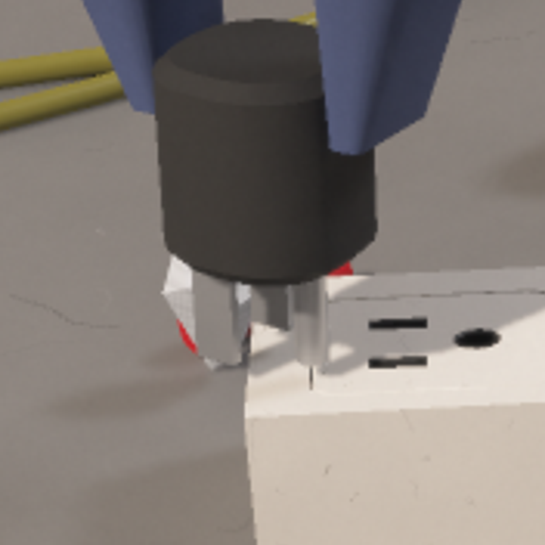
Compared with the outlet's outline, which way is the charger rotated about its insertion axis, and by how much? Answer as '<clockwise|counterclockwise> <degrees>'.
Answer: clockwise 33
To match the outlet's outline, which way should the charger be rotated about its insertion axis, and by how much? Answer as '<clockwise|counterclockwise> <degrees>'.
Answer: counterclockwise 33
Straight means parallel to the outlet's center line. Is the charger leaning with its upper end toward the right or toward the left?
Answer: Its upper end is leaning toward the right.
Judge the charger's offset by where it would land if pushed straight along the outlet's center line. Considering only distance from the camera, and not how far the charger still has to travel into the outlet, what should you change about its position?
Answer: Move it farther from the camera
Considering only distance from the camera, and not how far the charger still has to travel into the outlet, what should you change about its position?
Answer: Move it farther from the camera
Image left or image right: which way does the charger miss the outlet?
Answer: Image left
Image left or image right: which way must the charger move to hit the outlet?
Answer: Image right
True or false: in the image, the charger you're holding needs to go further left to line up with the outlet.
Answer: False
